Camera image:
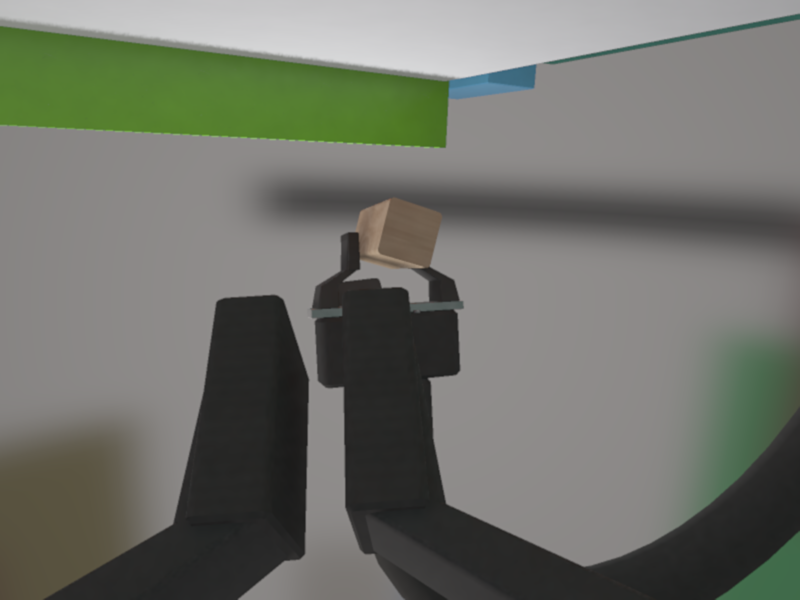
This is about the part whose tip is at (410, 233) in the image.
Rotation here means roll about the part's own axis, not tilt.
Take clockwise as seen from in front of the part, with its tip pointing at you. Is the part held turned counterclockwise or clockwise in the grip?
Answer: clockwise
